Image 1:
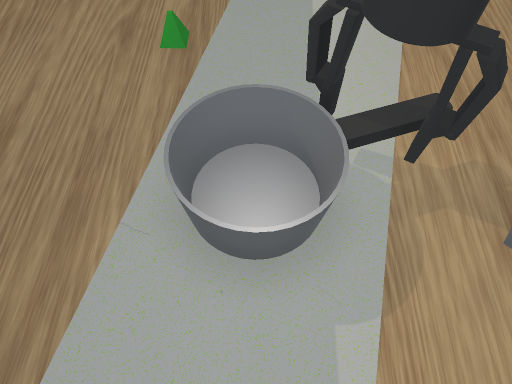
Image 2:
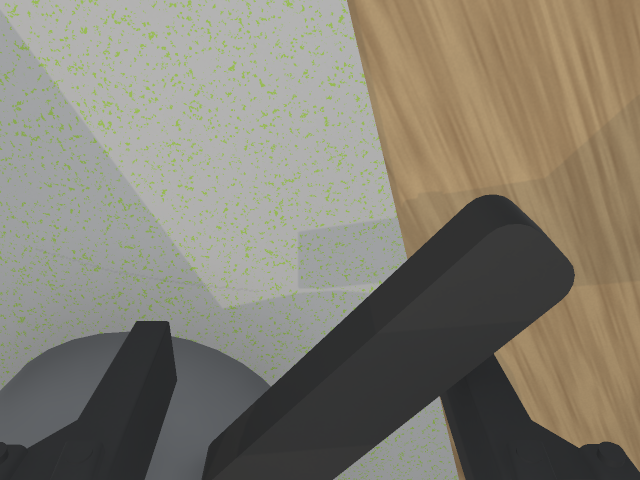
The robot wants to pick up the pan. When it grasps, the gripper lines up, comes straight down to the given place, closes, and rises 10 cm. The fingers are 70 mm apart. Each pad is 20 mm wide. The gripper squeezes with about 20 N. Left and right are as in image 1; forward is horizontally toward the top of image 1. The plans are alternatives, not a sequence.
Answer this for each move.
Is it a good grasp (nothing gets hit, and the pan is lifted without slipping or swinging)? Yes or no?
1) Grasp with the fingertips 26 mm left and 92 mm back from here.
Yes
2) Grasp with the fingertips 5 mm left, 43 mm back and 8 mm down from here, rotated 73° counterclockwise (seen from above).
No
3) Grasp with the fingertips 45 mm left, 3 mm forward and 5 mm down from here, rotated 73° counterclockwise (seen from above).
Yes
